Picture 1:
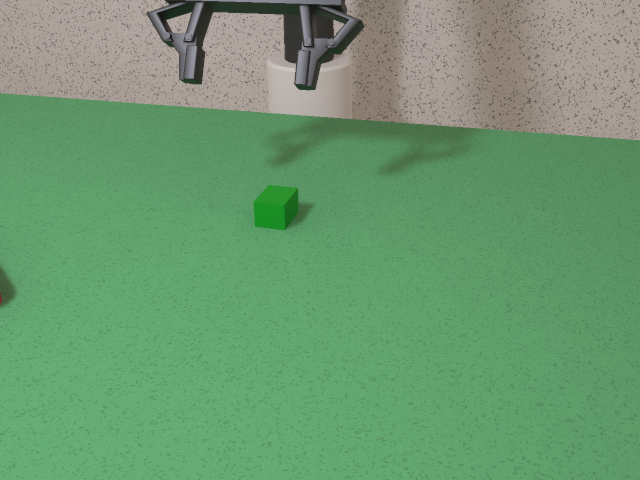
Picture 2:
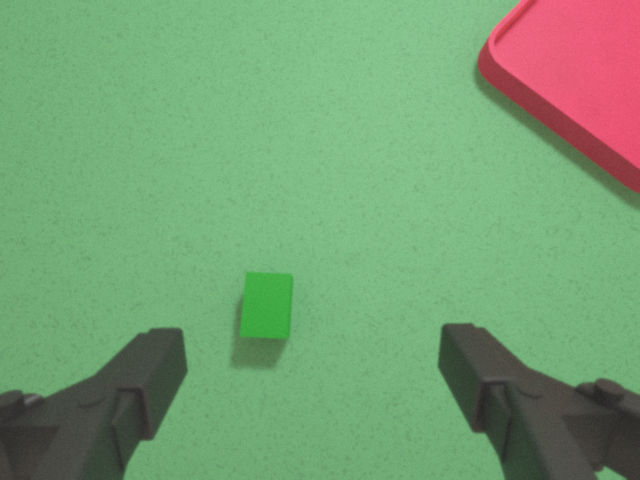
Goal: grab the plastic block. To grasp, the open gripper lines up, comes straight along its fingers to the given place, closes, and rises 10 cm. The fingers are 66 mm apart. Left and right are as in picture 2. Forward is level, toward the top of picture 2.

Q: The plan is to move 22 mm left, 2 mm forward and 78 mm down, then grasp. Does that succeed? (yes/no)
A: yes
